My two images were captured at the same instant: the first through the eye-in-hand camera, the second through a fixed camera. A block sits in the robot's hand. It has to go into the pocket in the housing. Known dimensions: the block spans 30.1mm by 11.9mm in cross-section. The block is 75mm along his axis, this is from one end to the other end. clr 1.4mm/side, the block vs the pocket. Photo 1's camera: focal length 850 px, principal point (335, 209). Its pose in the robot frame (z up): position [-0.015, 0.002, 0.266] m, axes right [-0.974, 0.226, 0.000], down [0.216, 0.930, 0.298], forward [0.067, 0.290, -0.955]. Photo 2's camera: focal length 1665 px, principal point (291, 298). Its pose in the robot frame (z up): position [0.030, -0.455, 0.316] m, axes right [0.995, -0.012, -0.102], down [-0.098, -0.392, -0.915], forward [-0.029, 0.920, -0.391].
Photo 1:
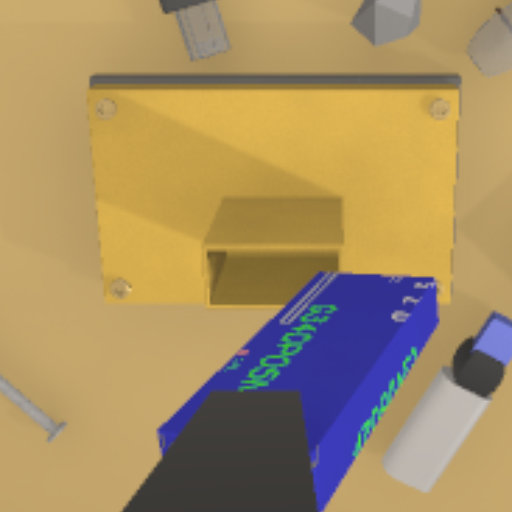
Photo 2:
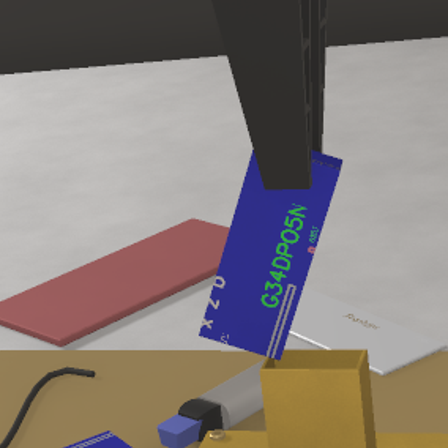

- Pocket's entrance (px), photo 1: (273, 277)
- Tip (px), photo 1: (378, 296)
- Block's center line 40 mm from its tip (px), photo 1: (315, 374)
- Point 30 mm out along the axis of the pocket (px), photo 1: (263, 329)
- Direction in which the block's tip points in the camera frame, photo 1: [0.37, -0.31, 0.87]
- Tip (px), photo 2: (241, 341)
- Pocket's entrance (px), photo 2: (313, 359)
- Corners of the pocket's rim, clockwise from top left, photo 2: (273, 350), (363, 350), (355, 368), (263, 368)
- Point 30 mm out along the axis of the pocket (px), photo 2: (305, 281)
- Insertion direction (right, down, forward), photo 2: [0.10, 0.91, 0.39]
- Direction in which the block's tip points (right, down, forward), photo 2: [-0.27, 0.87, 0.42]
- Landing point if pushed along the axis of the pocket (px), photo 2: (243, 355)
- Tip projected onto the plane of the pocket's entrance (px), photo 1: (377, 287)
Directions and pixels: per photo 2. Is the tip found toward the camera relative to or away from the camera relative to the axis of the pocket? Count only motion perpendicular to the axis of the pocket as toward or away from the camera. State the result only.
Away
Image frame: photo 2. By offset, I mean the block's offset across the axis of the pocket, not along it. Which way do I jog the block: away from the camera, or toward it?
toward
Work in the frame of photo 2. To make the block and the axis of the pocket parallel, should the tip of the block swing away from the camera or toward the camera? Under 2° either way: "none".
Toward
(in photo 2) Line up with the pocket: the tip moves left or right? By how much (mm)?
Right, 25 mm
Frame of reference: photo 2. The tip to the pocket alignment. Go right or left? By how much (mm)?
Right, 25 mm
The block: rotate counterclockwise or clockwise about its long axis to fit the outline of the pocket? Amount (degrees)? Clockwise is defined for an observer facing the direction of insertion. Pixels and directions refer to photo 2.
Clockwise, 6.2°
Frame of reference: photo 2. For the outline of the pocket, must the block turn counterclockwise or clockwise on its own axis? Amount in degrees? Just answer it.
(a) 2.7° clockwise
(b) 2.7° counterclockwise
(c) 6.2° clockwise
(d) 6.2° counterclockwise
c
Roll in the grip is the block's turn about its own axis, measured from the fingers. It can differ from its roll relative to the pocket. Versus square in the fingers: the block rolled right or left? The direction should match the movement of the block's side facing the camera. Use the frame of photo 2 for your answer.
Right
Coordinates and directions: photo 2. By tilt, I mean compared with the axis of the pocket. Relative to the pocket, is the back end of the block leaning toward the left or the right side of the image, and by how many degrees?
Toward the right side, 21.5 degrees
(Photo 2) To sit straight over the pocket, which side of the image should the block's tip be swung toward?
Right
